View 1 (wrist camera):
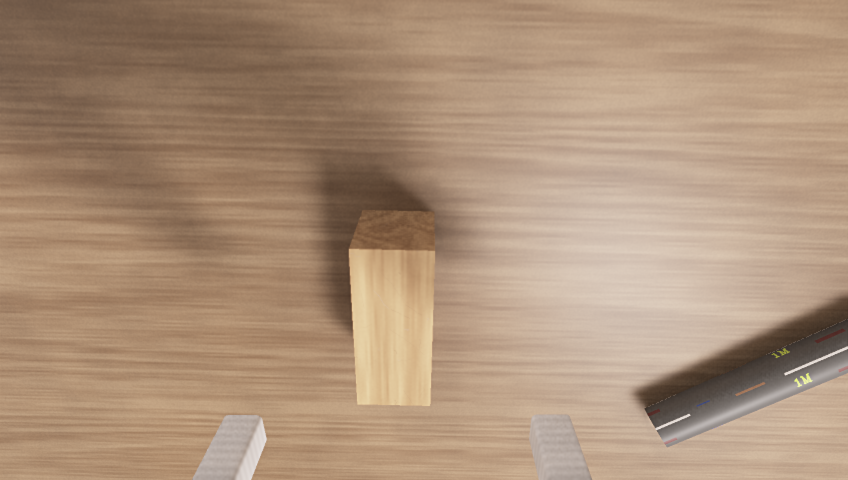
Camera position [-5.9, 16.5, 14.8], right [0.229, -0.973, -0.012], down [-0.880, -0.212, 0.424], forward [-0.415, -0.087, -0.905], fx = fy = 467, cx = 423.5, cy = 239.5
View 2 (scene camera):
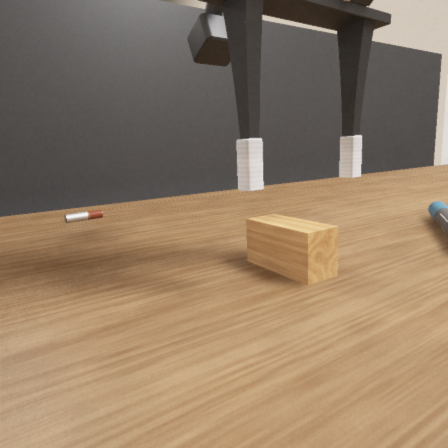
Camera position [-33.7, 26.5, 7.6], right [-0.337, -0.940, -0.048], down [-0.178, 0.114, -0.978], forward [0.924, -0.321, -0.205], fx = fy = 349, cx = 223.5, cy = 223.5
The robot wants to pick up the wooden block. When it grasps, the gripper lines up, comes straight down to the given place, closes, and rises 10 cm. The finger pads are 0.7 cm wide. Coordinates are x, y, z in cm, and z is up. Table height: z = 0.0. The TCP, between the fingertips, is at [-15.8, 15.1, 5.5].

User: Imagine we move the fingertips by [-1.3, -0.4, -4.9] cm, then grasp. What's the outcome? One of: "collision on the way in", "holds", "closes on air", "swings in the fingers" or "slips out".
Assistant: holds
